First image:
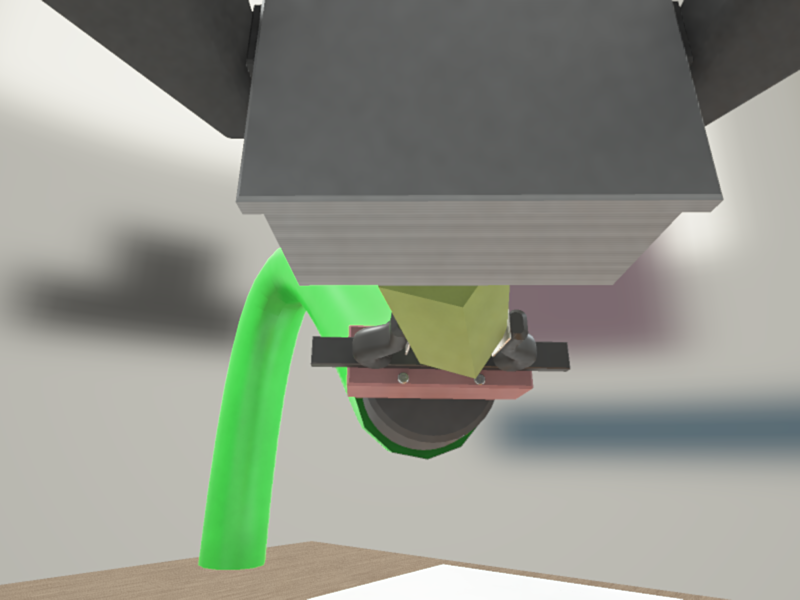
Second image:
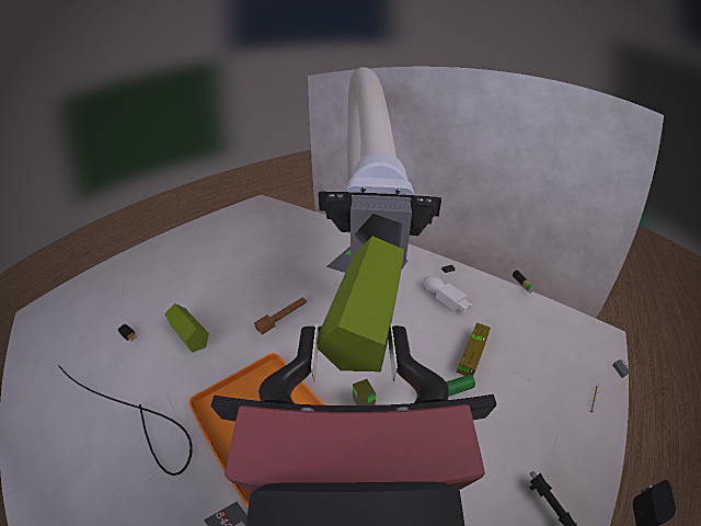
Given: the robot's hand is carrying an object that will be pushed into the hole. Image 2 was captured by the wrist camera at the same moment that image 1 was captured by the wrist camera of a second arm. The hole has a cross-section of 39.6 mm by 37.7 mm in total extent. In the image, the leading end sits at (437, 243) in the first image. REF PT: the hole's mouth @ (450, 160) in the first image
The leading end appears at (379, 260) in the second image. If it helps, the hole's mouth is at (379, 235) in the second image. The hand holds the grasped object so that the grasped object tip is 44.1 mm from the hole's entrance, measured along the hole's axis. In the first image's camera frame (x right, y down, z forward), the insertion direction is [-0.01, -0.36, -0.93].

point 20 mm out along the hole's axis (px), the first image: (442, 220)
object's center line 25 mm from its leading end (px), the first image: (446, 282)
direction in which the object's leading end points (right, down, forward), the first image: [-0.17, -0.36, -0.92]
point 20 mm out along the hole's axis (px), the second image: (379, 249)
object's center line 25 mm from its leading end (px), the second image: (372, 283)
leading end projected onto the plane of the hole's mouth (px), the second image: (379, 227)
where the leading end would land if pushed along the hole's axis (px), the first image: (451, 123)

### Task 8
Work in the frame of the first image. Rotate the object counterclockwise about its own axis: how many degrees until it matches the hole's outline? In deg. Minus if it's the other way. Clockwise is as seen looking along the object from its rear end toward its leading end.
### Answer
0

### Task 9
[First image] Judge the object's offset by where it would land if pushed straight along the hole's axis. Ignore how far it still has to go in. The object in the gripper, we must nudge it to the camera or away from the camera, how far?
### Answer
To the camera, 7.5 mm.

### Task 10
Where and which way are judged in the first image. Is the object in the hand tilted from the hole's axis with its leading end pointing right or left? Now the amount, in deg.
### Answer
9 deg left

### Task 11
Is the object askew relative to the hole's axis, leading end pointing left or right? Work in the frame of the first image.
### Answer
left

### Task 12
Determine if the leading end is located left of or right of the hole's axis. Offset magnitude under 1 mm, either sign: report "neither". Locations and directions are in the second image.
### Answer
neither
